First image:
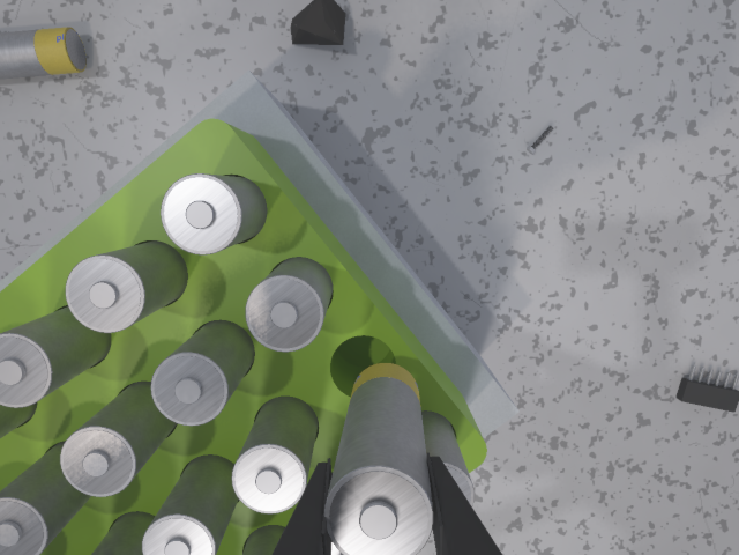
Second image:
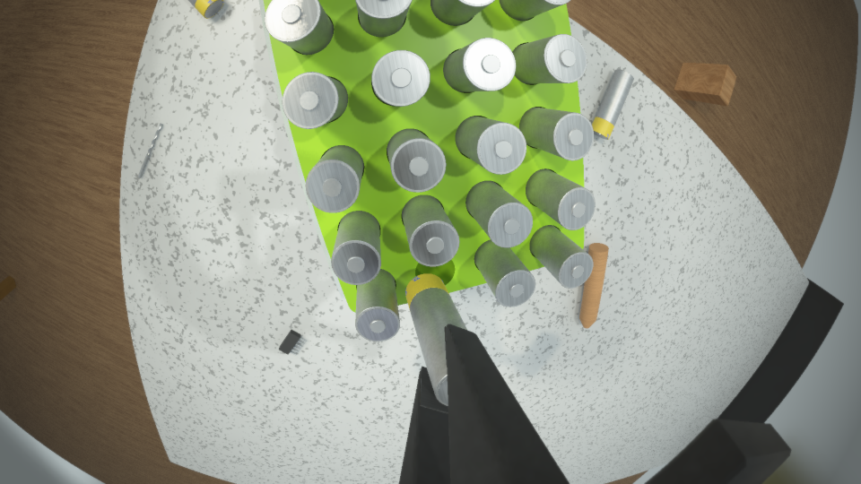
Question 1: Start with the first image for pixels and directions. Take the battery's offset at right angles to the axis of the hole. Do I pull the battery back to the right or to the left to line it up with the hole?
left
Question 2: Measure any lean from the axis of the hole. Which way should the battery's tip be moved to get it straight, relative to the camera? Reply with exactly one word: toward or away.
toward
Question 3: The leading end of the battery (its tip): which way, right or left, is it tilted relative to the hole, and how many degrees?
Right, 3.2°
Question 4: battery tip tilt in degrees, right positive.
3.2
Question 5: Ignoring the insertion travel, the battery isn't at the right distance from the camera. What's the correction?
Bring it closer to the camera.
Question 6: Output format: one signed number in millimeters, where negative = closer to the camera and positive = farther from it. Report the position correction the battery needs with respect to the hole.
-5
